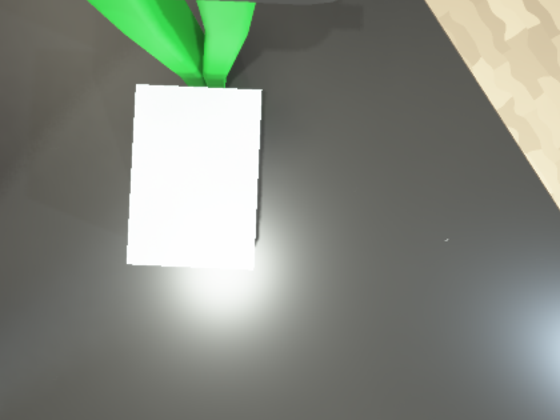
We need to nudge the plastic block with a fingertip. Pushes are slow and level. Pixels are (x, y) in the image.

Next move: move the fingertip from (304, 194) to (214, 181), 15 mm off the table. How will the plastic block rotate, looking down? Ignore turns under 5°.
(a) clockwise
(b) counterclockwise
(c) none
c
